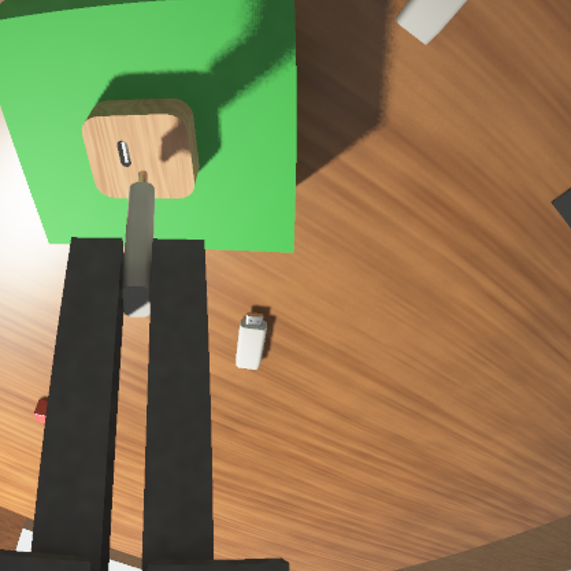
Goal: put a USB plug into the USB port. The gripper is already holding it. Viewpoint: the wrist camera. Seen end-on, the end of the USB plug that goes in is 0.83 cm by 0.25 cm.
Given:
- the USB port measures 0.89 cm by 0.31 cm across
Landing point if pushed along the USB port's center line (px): (148, 167)
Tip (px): (143, 181)
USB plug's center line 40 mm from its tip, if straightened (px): (103, 288)
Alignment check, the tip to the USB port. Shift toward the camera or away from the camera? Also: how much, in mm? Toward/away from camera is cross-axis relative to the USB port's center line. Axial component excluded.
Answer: Toward, 1.2 mm
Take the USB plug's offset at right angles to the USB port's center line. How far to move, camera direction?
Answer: 1.2 mm toward the camera.
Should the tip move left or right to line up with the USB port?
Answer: Left
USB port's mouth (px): (124, 153)
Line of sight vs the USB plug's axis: 42°
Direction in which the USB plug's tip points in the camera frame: [0.02, -0.80, 0.59]
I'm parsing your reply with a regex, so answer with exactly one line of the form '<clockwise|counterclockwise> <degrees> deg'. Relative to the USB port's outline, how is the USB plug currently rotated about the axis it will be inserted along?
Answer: clockwise 9 deg
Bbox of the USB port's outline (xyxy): [116, 140, 131, 166]
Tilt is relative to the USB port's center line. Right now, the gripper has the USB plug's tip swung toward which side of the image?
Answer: Left
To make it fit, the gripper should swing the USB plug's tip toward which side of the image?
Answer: Right
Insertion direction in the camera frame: [0.20, -0.73, 0.65]
